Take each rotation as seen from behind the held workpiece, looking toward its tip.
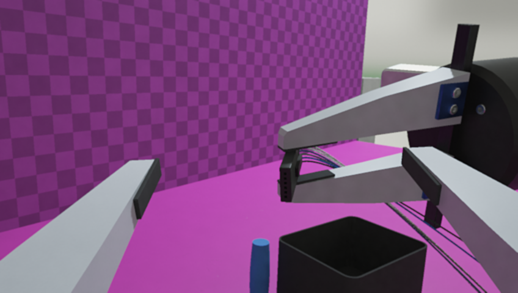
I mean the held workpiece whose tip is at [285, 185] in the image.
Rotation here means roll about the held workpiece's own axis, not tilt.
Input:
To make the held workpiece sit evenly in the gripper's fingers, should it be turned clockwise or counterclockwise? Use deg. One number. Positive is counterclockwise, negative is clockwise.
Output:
3
